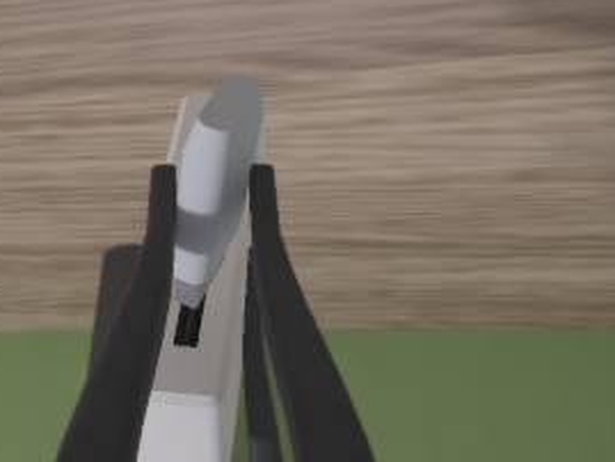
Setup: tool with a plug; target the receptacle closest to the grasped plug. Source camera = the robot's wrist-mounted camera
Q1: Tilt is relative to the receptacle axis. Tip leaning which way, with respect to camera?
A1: Away from the camera.

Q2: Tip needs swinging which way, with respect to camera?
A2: Toward the camera.

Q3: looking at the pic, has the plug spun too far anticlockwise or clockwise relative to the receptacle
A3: clockwise

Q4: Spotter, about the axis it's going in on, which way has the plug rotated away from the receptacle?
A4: Clockwise

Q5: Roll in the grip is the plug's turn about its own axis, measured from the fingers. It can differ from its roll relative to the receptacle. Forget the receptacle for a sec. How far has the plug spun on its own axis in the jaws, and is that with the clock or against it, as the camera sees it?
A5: 24.0 degrees with the clock

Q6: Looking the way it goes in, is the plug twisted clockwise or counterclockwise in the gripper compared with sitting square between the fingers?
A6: It's twisted clockwise in the gripper.

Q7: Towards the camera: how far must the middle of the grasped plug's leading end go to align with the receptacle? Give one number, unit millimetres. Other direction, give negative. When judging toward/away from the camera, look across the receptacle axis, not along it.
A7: 1

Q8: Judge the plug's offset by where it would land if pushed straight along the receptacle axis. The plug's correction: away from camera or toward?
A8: Toward the camera.

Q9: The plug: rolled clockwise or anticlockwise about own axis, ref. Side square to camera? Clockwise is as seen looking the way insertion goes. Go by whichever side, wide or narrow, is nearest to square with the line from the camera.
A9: clockwise

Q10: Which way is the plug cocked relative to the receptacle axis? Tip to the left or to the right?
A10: left

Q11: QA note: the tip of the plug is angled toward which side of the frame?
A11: Left

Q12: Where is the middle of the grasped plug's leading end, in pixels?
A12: x=200, y=278

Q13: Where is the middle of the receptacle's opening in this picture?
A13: x=190, y=316

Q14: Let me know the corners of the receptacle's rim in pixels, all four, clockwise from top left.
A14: x=184, y=287, x=207, y=289, x=197, y=347, x=172, y=345

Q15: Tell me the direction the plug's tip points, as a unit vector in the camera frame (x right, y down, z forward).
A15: [-0.14, 0.68, 0.71]

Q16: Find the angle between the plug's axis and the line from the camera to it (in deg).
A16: 38.5

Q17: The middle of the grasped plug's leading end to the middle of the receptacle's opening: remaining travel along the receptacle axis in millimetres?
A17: 10 mm

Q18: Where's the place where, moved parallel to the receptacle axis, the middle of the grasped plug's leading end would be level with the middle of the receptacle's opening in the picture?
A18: x=201, y=310

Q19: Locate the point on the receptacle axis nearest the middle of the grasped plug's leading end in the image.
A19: x=188, y=284

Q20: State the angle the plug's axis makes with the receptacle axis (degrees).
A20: 8.1
